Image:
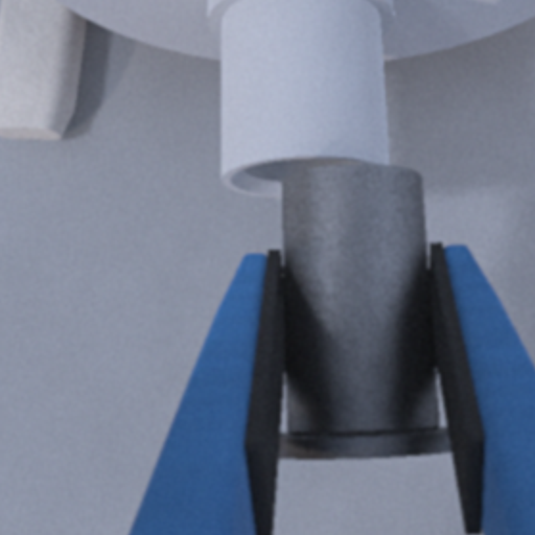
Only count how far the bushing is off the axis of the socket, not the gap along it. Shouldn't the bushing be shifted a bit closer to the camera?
No
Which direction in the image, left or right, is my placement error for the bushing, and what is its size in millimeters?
Right, 6.0 mm
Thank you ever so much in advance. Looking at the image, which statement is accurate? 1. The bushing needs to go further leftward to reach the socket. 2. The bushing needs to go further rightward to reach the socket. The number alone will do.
1
